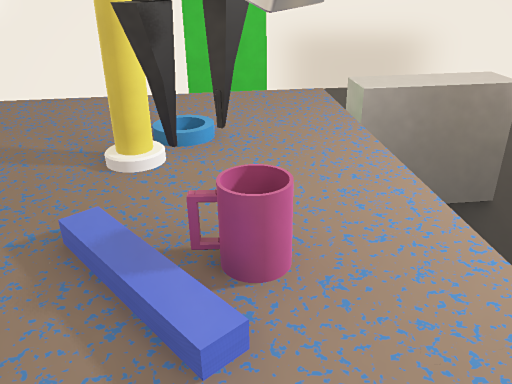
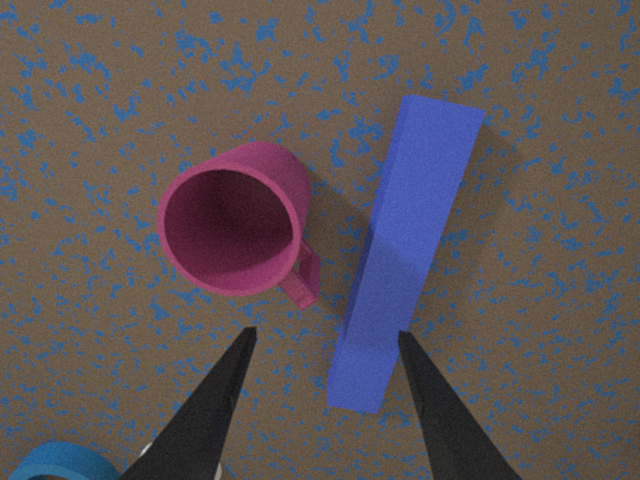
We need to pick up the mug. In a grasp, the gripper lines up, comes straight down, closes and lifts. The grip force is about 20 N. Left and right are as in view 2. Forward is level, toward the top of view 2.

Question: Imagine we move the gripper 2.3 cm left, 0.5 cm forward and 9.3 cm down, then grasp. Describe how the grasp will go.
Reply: It's held firmly, and lifts cleanly.
